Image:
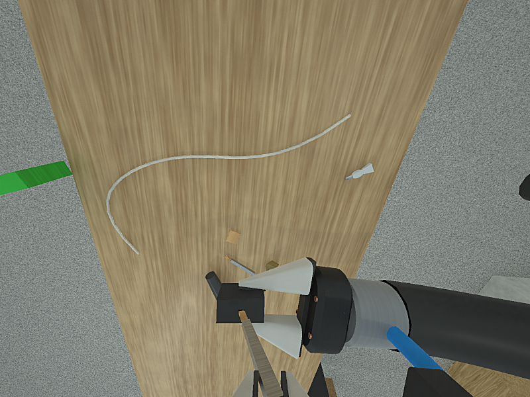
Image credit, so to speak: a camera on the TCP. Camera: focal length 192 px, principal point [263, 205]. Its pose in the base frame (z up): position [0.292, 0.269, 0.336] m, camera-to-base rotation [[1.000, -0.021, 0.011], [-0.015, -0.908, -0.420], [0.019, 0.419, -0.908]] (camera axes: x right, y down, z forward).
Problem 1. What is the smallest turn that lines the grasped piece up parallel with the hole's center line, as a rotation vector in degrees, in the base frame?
[0, -14, 6]

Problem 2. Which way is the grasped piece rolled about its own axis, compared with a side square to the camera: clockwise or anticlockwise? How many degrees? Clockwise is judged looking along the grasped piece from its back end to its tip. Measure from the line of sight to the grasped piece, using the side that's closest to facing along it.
Can't tell exactly from this view: somewhere between 41° clockwise and 1° clockwise. A closer look or another angle would help.

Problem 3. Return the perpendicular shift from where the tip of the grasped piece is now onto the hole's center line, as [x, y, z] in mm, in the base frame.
[-0.2, -3.5, 1.5]

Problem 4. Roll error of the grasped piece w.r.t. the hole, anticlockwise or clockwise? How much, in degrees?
Can't tell exactly from this view: somewhere between 24° clockwise and 16° anticlockwise. I'd look again from closer, or from another side.

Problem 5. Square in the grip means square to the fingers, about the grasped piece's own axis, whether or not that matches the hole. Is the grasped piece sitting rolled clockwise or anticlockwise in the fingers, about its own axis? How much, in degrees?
Hard to tell from this view: somewhere between 34° clockwise and 6° anticlockwise. A closer look or another angle would help.

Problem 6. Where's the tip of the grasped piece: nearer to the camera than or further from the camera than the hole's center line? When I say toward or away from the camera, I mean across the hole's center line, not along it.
Nearer

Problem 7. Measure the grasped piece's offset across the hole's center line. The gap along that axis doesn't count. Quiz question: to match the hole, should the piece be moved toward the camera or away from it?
Away from it

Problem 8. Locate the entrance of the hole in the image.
[241, 310]

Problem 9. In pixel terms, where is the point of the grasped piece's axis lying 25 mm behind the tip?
[248, 331]

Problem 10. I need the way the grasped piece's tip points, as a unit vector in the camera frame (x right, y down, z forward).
[-0.32, -0.03, 0.95]

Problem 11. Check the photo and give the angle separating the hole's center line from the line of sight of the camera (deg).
31

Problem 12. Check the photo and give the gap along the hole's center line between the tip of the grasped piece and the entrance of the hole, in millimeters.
7.4

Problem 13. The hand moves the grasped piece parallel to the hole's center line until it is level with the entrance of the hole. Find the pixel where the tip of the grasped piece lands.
[241, 306]

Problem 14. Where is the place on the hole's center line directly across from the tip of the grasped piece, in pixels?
[241, 316]

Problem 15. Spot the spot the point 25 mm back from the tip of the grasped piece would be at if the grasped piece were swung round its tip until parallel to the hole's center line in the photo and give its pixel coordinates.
[239, 332]

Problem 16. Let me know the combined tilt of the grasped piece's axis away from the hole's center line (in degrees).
15
